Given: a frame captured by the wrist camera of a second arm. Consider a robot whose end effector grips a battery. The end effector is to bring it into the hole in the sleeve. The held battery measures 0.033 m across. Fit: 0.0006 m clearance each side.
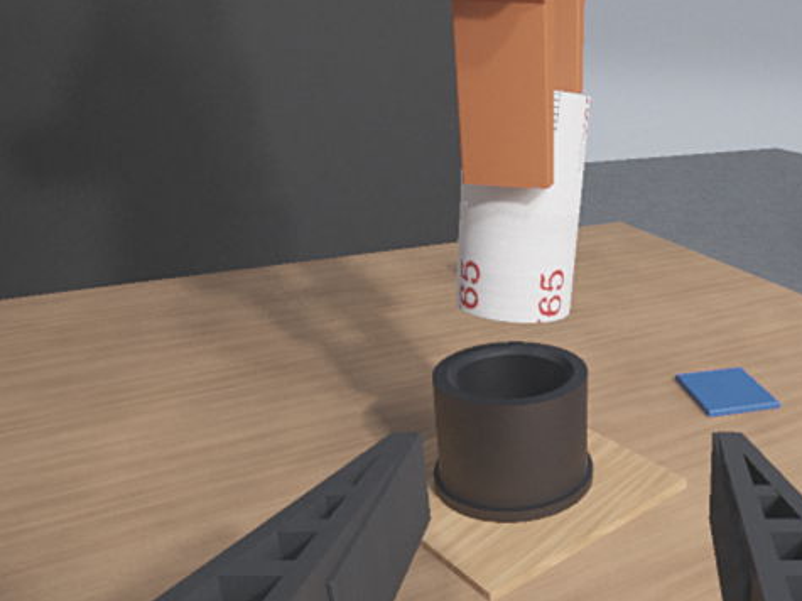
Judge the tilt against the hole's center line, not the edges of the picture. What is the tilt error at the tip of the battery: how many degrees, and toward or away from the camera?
5° toward the camera
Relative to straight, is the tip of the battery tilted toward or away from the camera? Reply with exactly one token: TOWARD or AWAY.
TOWARD
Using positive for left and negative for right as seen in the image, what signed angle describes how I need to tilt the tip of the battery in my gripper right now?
-6°
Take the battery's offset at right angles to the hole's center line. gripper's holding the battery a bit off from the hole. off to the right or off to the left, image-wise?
to the right
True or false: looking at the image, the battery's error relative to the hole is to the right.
True
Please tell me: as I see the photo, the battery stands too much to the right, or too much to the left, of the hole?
Too much to the right
